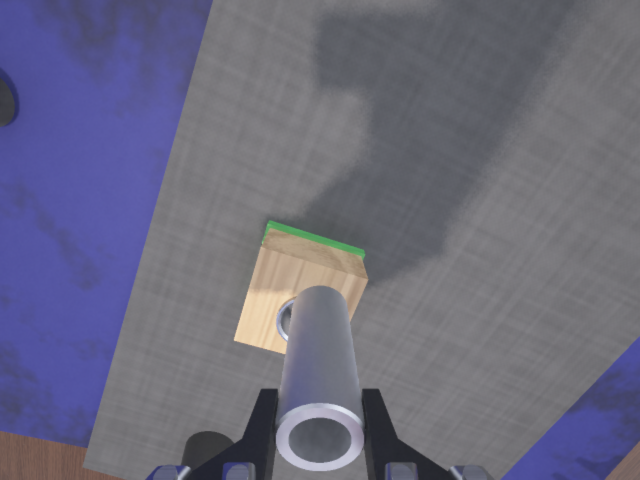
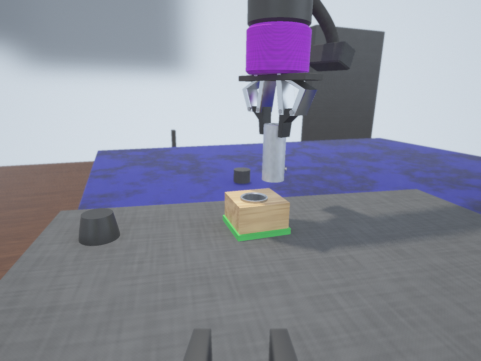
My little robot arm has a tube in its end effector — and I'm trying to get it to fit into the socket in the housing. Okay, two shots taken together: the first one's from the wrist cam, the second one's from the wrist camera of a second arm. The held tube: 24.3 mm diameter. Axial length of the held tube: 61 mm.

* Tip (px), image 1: (319, 309)
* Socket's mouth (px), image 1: (305, 324)
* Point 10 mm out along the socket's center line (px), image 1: (304, 336)
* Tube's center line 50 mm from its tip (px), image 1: (319, 405)
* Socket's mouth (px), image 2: (254, 196)
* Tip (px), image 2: (272, 179)
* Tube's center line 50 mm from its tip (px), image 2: (274, 134)
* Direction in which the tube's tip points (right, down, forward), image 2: [-0.02, 0.96, 0.27]
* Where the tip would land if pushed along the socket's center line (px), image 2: (272, 195)
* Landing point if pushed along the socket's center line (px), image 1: (319, 289)
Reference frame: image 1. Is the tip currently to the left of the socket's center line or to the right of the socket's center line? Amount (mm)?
Right, 7 mm
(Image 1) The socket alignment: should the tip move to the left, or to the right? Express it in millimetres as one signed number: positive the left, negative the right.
7
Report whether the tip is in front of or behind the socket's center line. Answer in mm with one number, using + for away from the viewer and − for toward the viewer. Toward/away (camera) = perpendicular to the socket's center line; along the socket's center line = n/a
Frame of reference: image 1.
-20
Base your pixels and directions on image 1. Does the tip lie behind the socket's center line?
No
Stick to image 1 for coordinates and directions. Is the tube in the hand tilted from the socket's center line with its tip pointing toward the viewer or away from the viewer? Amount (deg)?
0°
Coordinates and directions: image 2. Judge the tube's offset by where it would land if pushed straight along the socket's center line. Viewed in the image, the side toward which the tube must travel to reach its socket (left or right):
Left
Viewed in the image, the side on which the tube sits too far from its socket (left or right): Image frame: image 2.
Right
